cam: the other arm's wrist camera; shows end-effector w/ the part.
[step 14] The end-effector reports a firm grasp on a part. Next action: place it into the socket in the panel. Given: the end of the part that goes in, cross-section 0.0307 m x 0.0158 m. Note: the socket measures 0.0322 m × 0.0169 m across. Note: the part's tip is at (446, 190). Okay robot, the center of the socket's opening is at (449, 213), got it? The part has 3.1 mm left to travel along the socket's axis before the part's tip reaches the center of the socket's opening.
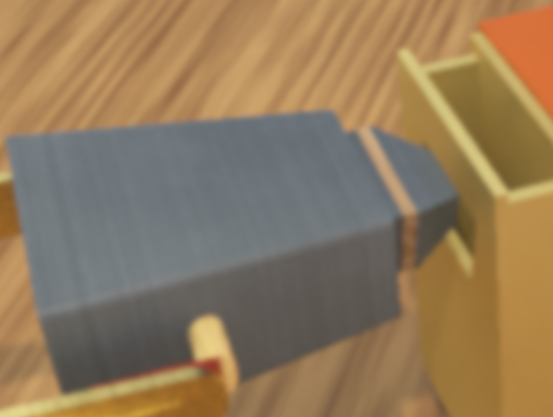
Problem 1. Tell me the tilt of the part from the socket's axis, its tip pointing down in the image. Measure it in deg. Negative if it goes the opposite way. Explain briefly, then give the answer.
Tip at (446, 190)
50 mm back along its center line: (186, 252)
If it were straight, that would be at (187, 254)
The difference has a component of 2.7 px up in the image
At about 5.52 px/mm, that's 2.7 / 5.52 = 0.5 mm
Its tail end leans asin(0.5 / 50) = 1° that way, so its tip points down in the image
Final answer: 1
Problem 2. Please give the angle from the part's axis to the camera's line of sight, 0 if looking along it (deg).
76
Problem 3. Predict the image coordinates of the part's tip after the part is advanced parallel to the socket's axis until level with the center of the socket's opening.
(462, 186)
